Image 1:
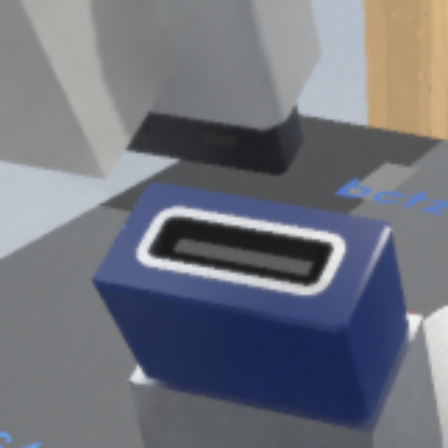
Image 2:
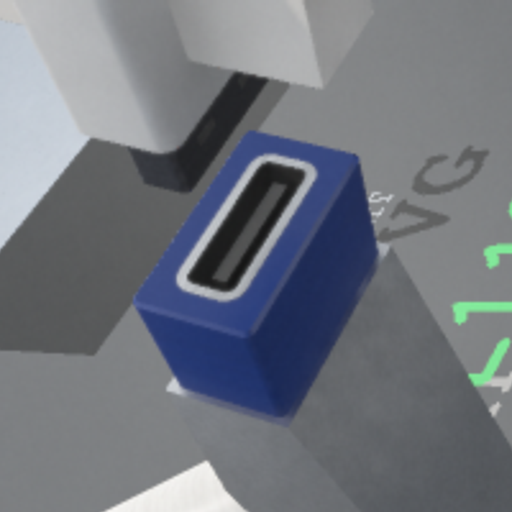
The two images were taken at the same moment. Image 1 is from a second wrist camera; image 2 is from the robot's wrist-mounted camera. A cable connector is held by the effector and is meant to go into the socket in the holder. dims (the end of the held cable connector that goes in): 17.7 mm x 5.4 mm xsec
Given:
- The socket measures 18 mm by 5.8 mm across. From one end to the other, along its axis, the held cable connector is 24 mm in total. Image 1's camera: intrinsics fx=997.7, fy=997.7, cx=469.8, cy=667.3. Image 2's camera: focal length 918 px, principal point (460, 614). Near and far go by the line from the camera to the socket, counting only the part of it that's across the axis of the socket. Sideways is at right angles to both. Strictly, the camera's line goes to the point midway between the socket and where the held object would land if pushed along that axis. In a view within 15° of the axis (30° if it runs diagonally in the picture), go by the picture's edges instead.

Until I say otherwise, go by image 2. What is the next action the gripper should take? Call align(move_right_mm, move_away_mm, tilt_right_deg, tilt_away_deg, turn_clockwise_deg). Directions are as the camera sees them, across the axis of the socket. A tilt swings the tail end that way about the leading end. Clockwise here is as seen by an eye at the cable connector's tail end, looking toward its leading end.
align(0.0, -0.1, 0, 0, 0)
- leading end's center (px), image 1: (201, 141)
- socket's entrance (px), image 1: (240, 250)
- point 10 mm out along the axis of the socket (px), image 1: (206, 159)
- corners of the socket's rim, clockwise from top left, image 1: (168, 213), (337, 243), (316, 288), (144, 256)
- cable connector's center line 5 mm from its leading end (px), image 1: (181, 86)
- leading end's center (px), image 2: (211, 124)
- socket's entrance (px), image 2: (248, 225)
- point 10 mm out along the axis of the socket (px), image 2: (217, 141)
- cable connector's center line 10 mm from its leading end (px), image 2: (172, 17)
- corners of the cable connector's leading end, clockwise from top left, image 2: (230, 57), (279, 68), (190, 197), (138, 184)
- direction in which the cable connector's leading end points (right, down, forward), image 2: [0.08, 0.40, 0.91]
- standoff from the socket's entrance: 11.7 mm
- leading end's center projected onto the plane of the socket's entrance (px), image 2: (247, 224)
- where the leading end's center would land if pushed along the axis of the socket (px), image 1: (241, 249)
